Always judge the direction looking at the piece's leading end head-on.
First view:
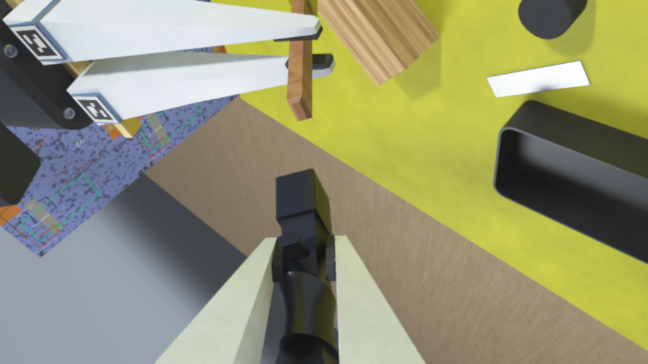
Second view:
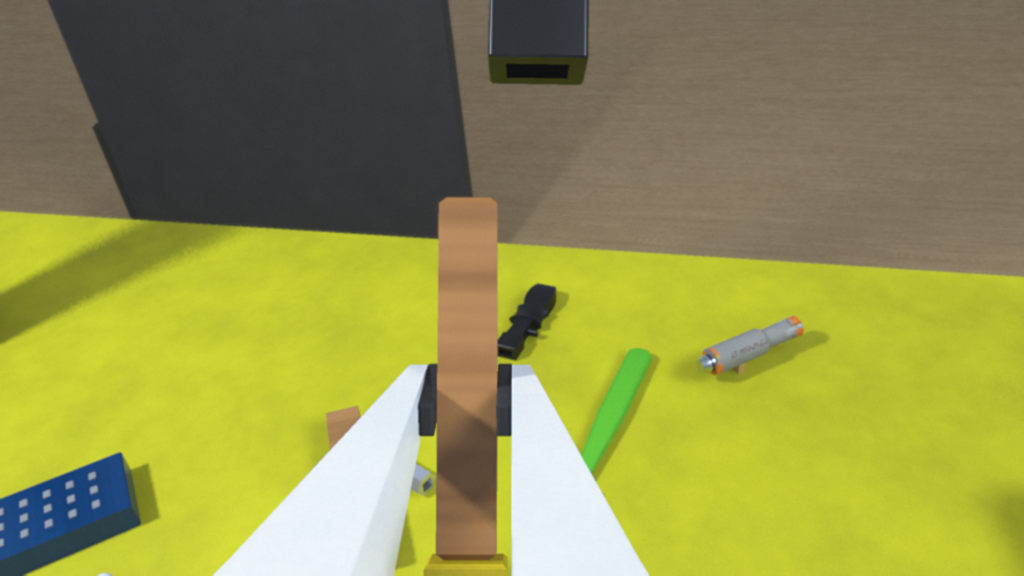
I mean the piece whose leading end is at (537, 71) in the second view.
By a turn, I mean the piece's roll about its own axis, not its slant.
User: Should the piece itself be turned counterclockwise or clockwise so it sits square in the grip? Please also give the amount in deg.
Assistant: counterclockwise, 16.0°

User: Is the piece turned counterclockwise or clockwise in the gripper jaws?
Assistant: clockwise

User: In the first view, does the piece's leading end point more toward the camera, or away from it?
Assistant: away
